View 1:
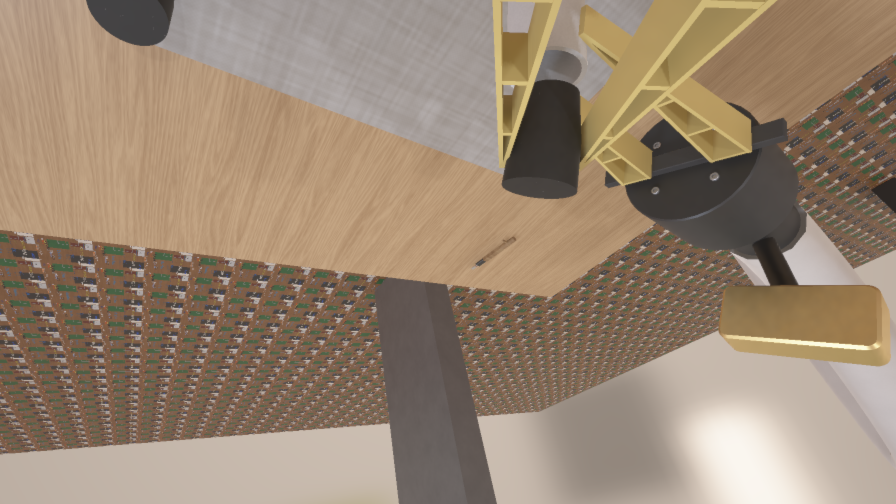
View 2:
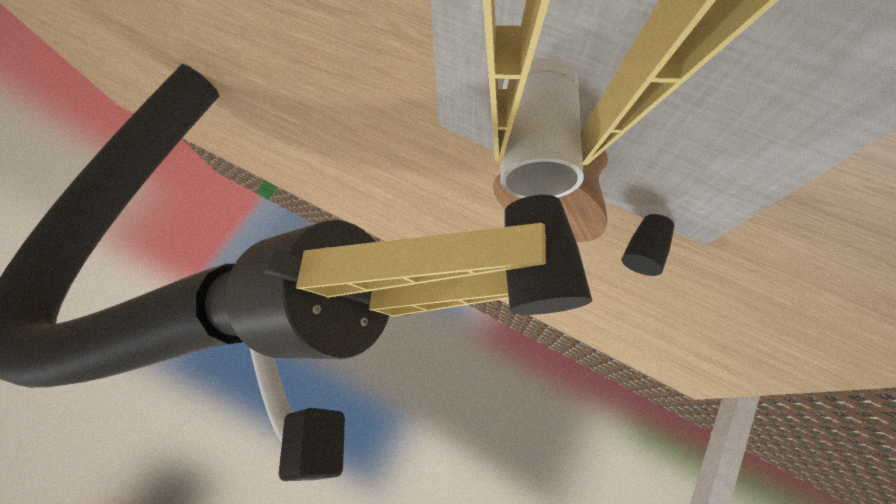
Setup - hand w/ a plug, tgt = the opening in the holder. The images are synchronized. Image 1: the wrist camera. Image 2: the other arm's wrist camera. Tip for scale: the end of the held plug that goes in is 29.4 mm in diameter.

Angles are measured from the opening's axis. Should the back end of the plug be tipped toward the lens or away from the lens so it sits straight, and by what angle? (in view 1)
Toward the lens, 5.2°
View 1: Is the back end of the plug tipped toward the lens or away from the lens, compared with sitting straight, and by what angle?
Away from the lens, 5.2°
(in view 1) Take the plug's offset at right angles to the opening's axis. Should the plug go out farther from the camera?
Yes
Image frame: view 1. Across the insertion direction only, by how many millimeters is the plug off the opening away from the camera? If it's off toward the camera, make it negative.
-3.0 mm
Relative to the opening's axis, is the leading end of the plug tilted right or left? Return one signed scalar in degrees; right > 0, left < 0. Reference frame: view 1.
+7.9
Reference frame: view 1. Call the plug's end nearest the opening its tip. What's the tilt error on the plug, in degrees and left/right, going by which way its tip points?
7.9° right
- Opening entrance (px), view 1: (546, 73)
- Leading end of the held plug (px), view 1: (551, 93)
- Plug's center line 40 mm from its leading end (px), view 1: (539, 183)
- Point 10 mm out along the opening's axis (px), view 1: (546, 93)
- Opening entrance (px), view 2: (540, 180)
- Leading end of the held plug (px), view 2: (532, 207)
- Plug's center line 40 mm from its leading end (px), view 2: (549, 300)
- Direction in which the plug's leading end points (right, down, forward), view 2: [-0.09, -0.93, 0.34]
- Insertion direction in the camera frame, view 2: [0.08, -0.93, 0.36]
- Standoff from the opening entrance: 12.6 mm
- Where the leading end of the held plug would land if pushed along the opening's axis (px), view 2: (532, 181)
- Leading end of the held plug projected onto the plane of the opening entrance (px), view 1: (551, 68)
